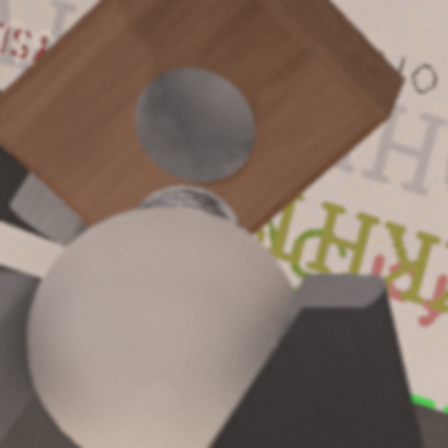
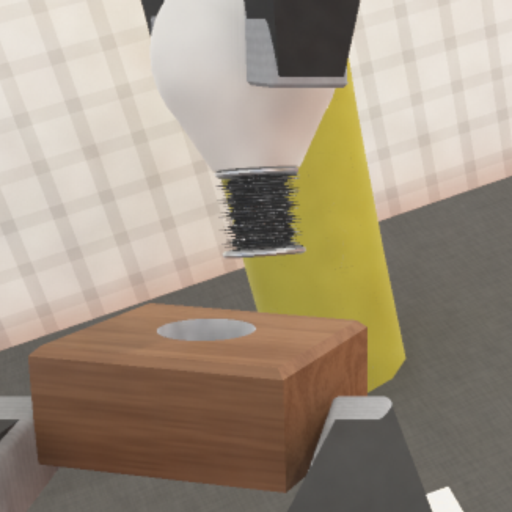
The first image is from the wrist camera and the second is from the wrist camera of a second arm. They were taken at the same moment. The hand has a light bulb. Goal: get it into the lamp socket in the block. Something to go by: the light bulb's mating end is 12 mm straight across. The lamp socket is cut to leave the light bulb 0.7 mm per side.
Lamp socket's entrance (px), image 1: (195, 126)
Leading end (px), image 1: (186, 233)
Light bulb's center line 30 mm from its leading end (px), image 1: (166, 354)
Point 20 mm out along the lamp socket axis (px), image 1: (149, 189)
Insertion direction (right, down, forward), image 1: [-0.02, -0.42, 0.91]
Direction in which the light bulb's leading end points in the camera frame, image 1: [-0.18, -0.42, 0.89]
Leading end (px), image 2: (264, 255)
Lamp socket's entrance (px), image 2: (206, 329)
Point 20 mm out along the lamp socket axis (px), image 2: (200, 183)
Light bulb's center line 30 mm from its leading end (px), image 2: (243, 36)
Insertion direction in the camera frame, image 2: [-0.03, 0.96, 0.28]
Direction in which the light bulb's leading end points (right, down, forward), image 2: [0.07, 0.99, 0.15]
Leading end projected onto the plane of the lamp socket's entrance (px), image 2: (266, 321)
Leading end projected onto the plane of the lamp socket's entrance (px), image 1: (205, 202)
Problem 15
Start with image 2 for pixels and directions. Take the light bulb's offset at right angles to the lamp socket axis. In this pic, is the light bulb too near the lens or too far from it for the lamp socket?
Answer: Too far
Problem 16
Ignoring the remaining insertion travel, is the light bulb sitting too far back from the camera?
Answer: Yes.
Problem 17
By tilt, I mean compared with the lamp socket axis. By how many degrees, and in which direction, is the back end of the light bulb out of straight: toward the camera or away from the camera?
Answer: 9°, away from the camera
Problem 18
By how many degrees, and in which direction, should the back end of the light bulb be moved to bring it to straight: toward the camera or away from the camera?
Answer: 9°, toward the camera
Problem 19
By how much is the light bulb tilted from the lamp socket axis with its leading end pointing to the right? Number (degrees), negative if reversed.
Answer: +3
